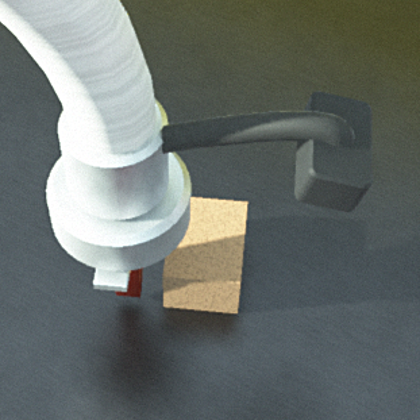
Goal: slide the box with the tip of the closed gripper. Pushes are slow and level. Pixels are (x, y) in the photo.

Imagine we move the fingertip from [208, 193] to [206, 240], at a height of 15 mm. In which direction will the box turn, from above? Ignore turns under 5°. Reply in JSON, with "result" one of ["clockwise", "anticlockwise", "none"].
{"result": "none"}
